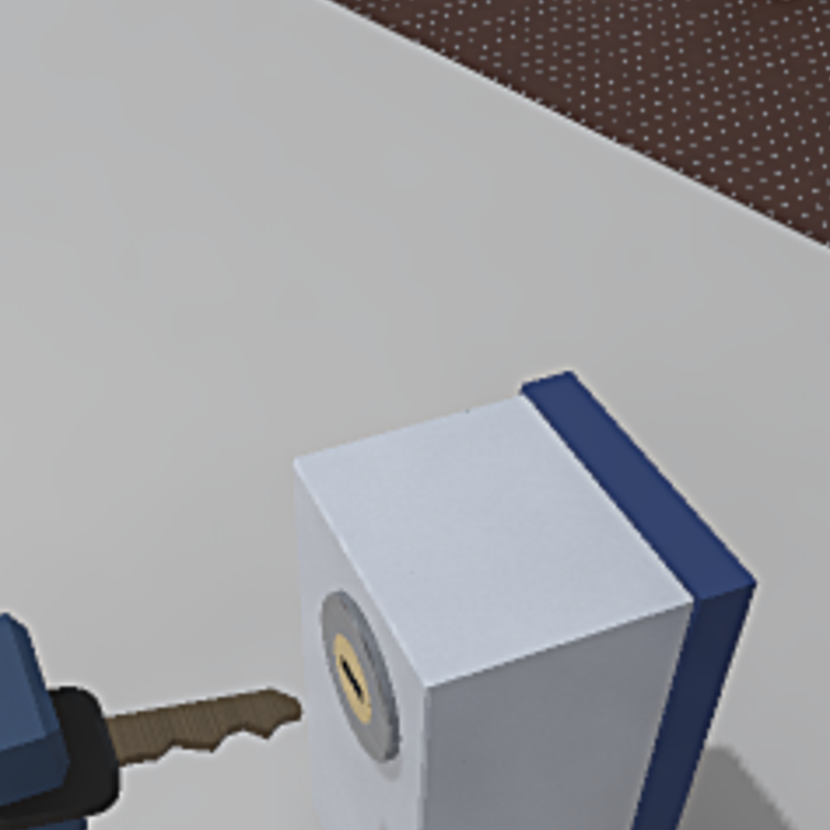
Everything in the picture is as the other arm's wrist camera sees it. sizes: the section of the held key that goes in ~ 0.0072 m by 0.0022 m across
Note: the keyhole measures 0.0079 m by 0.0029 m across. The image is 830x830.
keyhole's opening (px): [352, 679]
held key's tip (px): [299, 709]
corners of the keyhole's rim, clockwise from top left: [341, 653], [363, 692], [363, 705], [342, 666]
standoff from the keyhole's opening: 8.7 mm
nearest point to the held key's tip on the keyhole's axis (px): [295, 697]
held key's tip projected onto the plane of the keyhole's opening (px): [356, 691]
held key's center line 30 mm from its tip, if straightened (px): [90, 777]
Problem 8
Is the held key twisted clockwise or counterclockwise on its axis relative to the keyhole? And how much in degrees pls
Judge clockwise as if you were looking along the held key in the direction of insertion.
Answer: Unclear from this view: somewhere between 32.0° clockwise and 0.0°. A closer look or another angle would help.
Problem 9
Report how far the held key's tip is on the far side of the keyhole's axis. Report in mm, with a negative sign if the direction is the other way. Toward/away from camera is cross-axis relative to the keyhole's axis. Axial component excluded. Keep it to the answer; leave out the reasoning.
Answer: -0.1
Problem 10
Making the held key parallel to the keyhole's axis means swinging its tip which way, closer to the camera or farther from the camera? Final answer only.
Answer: closer
